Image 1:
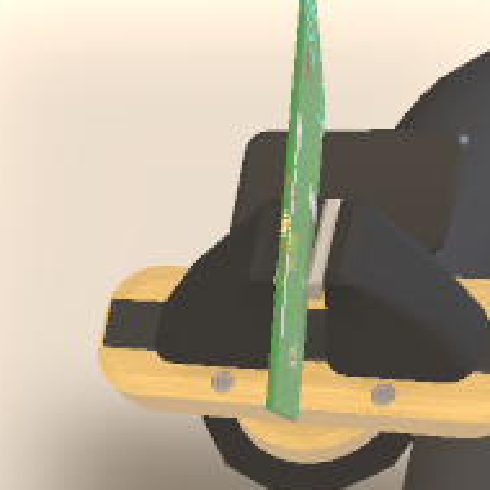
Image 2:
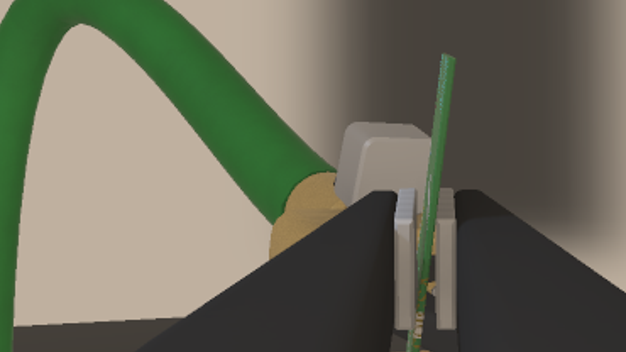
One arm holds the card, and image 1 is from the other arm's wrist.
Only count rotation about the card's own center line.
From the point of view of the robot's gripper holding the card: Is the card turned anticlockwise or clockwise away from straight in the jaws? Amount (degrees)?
clockwise, 7.4°
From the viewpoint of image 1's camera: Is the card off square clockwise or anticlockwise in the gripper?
anticlockwise
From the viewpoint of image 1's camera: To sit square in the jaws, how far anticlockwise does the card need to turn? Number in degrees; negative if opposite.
-7.4
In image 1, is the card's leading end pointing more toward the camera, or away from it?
toward
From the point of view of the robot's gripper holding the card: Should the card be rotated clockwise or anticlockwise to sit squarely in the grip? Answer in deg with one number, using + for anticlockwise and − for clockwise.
7.4
